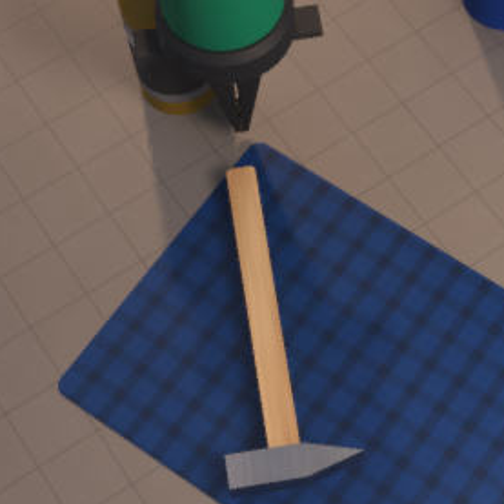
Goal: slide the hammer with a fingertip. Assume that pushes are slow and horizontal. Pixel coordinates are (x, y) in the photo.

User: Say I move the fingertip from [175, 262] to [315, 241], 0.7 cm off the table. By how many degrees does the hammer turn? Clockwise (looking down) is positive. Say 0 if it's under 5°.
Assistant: 22

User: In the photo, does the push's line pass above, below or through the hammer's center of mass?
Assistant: Above it

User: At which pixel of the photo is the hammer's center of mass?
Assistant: [280, 445]

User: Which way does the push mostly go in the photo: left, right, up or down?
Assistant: right
